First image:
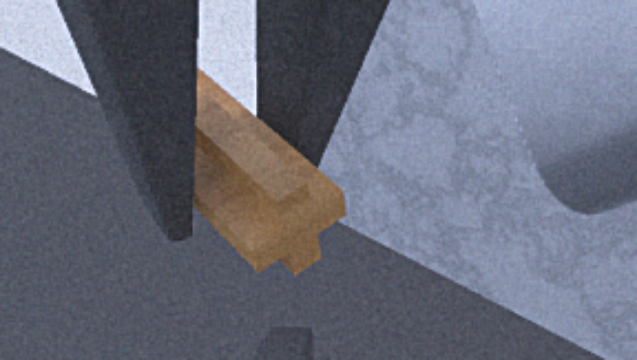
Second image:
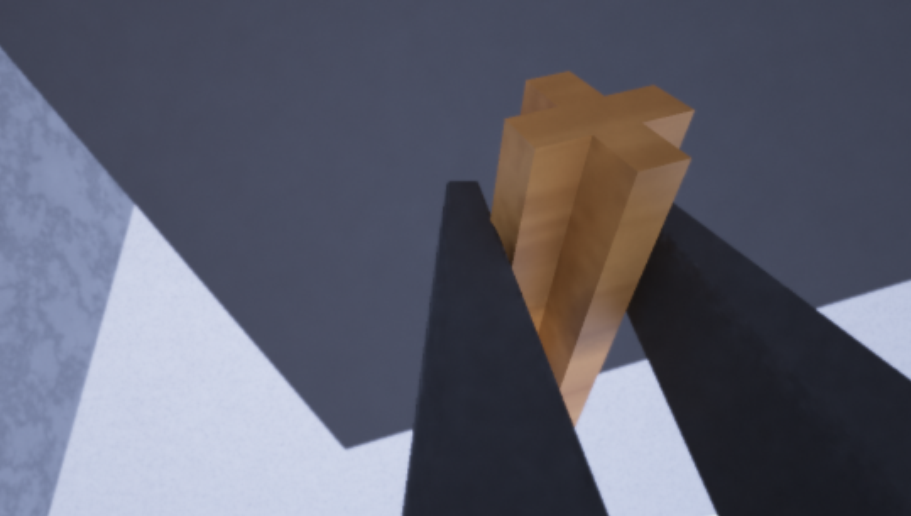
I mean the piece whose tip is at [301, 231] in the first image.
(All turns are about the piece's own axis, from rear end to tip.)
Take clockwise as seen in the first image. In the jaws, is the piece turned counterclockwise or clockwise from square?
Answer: counterclockwise
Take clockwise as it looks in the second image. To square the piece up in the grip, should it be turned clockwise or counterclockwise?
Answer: clockwise
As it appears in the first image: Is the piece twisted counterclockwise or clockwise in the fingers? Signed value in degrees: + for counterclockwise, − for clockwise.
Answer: 16.1
